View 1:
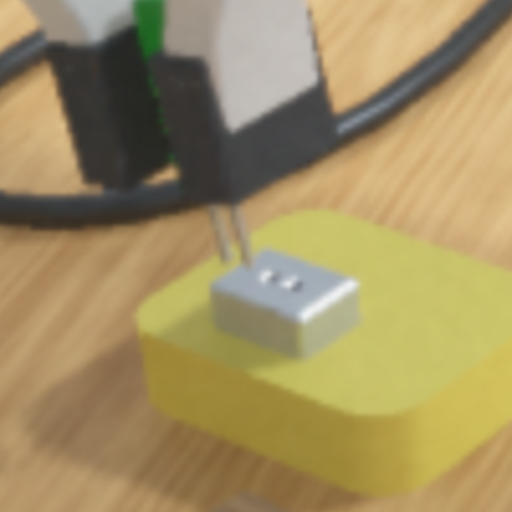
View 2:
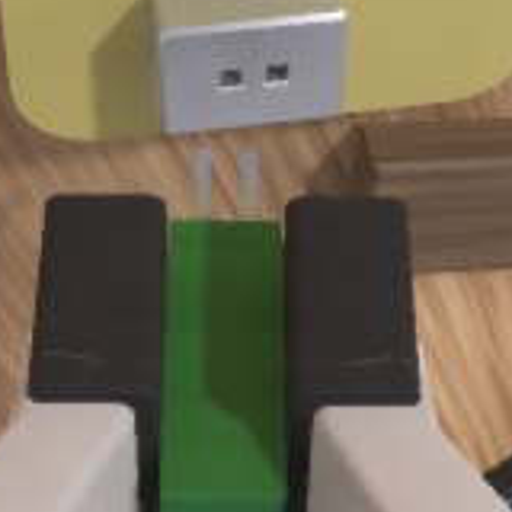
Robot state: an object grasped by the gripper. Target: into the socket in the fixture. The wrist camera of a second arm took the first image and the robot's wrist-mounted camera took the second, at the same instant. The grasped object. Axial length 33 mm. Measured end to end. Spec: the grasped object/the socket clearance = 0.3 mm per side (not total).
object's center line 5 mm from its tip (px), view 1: (228, 224)
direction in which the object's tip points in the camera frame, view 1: [0.16, 0.86, 0.49]
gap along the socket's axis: 3.6 mm
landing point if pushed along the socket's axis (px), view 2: (219, 120)
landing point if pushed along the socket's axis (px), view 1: (242, 290)
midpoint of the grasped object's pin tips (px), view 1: (238, 263)
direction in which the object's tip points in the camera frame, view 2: [0.01, -0.75, 0.67]
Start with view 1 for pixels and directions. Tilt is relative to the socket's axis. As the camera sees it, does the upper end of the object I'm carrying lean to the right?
No
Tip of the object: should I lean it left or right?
Left.
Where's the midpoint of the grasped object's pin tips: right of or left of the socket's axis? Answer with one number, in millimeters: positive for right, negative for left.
-4.8
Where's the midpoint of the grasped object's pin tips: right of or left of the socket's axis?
left
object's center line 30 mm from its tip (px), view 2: (223, 484)
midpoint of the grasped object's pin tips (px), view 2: (226, 153)
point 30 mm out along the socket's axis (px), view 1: (255, 45)
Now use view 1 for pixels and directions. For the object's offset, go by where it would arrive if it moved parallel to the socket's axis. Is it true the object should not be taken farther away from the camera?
No
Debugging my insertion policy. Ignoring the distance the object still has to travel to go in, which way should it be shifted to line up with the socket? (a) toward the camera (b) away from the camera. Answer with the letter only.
b
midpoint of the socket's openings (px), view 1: (282, 281)
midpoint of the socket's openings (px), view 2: (253, 77)
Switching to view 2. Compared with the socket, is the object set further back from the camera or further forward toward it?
Further back
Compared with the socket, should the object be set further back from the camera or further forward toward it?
Further forward
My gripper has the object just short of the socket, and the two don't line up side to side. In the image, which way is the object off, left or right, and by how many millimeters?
Left, 3.3 mm
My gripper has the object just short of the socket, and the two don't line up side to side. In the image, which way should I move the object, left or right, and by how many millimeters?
Right, 3.3 mm
